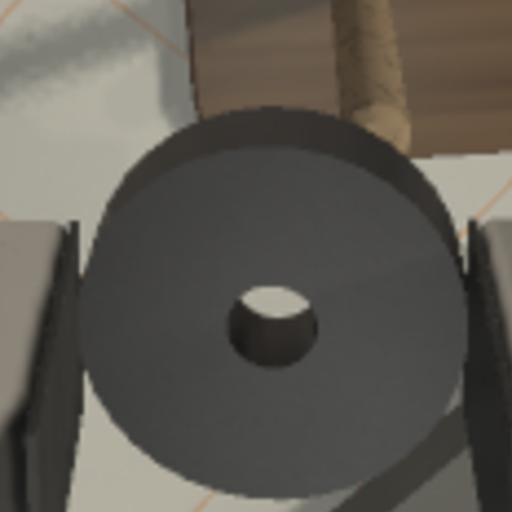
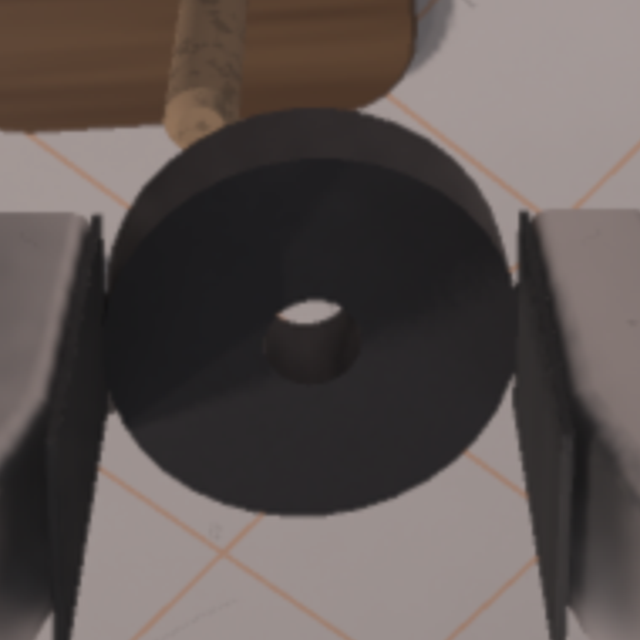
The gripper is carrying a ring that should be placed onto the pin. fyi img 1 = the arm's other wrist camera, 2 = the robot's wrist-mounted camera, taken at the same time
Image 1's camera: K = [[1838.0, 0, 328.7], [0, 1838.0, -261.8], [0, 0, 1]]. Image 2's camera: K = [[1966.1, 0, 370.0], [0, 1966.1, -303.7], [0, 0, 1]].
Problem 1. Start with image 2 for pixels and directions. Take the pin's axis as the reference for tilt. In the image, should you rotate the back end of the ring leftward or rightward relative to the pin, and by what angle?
Leftward, 3°

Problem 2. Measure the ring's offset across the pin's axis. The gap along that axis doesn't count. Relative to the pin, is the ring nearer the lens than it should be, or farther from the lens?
Nearer

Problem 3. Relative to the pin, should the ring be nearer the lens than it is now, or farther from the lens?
Farther

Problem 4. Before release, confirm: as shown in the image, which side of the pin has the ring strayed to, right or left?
Right
